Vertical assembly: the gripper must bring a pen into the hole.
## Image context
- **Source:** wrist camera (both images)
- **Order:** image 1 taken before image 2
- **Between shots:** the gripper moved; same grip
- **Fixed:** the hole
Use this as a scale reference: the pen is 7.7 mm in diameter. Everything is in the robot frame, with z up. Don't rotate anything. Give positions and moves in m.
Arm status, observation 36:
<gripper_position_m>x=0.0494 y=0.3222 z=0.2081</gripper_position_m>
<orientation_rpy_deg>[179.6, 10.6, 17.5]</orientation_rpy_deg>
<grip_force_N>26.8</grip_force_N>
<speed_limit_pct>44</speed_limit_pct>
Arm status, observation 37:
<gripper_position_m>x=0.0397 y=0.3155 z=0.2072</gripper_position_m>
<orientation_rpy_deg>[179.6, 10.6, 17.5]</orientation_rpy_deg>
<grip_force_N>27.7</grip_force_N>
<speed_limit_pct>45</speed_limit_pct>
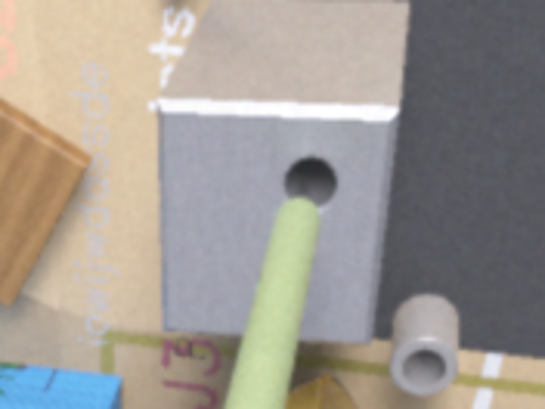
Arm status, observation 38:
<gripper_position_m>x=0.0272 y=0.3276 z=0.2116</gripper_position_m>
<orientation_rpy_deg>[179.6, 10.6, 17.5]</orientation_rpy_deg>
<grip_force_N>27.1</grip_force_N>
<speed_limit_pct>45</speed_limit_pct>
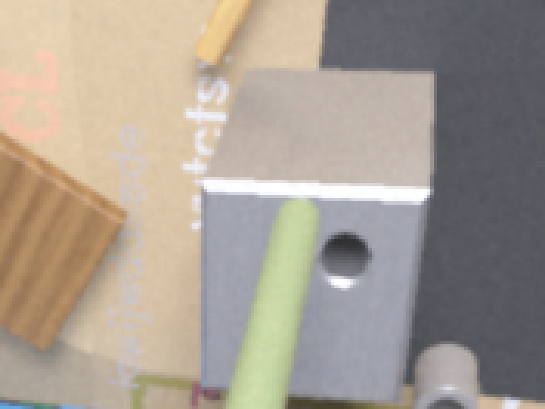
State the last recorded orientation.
[179.6, 10.6, 17.5]
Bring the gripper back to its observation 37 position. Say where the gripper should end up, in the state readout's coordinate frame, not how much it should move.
x=0.0397 y=0.3155 z=0.2072
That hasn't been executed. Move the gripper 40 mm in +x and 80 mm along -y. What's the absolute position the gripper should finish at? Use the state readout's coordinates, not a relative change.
x=0.0672 y=0.2476 z=0.2116
